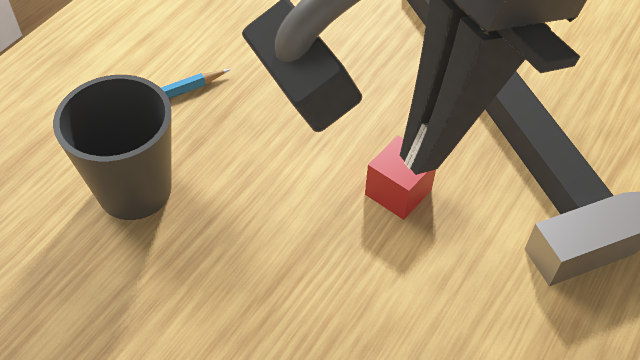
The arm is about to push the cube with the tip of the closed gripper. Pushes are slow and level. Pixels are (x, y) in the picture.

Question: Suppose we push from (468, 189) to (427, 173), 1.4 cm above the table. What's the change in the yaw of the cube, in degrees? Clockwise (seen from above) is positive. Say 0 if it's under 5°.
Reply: -24
